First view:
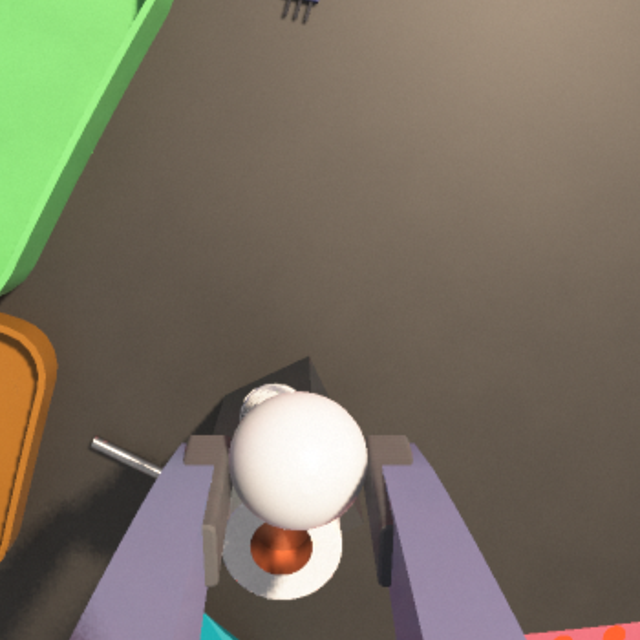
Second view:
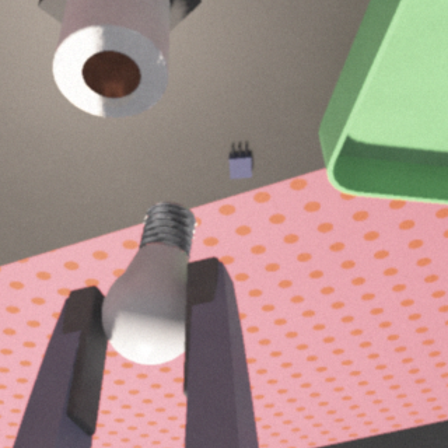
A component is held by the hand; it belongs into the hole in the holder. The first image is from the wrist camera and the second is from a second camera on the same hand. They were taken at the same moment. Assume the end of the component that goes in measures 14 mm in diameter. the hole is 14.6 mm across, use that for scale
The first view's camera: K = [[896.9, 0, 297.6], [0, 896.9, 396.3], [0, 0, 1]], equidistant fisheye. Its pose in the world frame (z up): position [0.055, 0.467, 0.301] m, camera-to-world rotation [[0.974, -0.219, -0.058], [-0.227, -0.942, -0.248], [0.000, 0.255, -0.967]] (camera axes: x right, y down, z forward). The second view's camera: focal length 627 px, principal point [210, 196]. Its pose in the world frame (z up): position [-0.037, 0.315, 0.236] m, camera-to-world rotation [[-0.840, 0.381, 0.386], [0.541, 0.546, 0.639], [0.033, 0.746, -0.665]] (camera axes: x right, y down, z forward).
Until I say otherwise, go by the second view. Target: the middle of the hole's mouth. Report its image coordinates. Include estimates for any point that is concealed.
[111, 75]
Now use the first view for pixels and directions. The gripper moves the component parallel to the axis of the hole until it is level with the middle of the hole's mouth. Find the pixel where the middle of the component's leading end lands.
[275, 394]
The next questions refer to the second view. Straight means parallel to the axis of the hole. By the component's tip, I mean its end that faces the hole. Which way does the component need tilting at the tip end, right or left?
Left
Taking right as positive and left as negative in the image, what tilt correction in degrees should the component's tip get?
-8.7°
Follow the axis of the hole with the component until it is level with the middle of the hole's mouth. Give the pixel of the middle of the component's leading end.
[172, 170]
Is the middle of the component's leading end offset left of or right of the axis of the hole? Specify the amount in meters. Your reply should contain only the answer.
Right, 0.0174 m
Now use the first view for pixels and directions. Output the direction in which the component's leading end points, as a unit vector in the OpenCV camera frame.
[-0.17, -0.25, 0.95]
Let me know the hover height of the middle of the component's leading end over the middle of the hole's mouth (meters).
0.0170 m
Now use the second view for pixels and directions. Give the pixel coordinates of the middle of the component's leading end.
[171, 216]
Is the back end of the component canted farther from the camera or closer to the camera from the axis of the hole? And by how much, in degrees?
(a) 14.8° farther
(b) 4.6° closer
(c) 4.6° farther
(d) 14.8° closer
c
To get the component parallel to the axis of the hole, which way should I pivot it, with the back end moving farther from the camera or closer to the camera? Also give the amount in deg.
Closer, 4.6°
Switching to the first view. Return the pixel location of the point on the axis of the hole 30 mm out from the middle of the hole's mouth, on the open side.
[278, 608]
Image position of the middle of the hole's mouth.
[281, 547]
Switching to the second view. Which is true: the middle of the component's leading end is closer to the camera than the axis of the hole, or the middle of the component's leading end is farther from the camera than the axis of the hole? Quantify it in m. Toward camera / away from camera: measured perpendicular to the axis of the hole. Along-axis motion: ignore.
Farther, 0.0324 m
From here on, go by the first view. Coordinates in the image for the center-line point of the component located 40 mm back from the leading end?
[309, 482]
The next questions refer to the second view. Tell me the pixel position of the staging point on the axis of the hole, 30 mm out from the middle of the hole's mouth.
[101, 161]
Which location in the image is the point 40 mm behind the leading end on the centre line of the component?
[143, 355]
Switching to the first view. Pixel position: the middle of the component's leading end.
[273, 415]
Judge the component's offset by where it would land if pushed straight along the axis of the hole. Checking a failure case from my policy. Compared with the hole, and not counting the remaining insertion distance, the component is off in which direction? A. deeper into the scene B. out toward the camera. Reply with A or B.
B
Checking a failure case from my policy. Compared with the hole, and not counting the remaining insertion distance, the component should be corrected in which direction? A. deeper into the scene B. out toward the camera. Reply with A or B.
A
